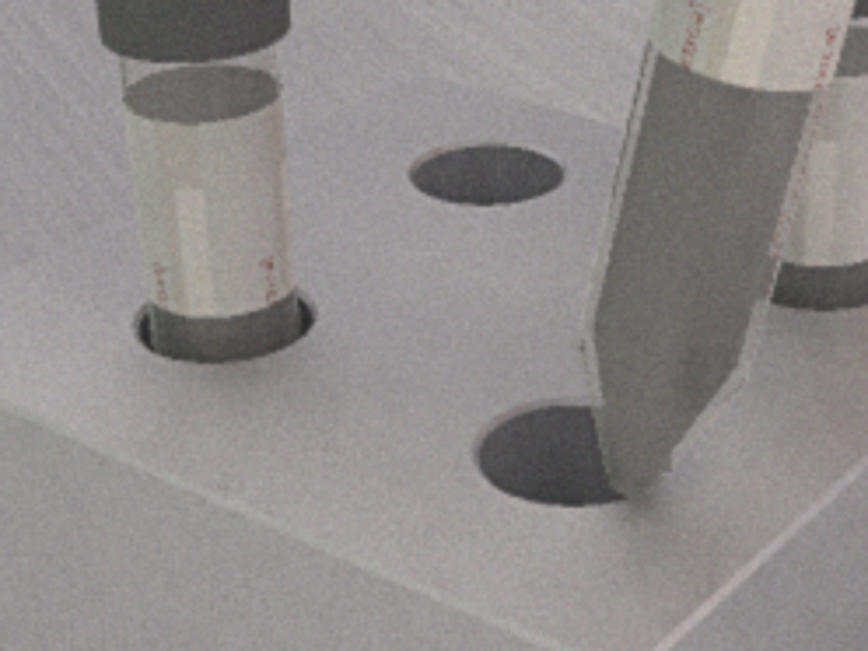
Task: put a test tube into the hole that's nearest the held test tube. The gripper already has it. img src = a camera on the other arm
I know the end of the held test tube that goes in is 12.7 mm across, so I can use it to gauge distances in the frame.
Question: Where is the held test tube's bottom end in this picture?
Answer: (629, 484)
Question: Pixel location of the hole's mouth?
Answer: (574, 449)
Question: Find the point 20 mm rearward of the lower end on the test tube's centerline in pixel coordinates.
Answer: (690, 248)
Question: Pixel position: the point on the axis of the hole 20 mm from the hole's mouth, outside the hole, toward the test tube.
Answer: (572, 215)
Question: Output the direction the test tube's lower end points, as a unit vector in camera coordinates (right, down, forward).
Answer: [-0.20, 0.87, 0.46]
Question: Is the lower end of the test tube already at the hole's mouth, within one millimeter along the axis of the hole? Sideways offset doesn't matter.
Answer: yes
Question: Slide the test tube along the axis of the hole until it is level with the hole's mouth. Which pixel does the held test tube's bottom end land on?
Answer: (629, 489)
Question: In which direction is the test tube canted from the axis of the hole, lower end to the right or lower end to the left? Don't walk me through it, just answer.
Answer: left
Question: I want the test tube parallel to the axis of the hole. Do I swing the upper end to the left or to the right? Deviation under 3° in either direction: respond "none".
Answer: left
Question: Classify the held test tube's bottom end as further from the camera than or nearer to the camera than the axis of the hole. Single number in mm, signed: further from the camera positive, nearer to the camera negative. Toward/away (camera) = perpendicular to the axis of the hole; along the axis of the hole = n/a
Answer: -6
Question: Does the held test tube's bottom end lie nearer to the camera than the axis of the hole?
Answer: yes
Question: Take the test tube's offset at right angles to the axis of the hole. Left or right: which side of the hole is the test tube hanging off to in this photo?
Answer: right
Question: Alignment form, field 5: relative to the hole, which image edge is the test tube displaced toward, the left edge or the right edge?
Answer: Right edge
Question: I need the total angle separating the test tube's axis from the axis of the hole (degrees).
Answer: 12
